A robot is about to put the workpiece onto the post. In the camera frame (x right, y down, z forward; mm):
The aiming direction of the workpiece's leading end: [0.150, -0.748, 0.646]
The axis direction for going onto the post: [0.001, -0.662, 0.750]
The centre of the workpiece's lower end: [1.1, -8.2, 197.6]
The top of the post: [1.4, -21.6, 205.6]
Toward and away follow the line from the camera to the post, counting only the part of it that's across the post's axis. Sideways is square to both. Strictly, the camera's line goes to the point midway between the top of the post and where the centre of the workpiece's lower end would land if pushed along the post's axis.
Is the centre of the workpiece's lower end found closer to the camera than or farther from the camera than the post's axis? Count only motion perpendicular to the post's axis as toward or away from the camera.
Farther
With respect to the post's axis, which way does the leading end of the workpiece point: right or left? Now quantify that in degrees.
9 degrees right
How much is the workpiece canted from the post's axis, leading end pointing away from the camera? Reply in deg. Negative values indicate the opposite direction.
-8
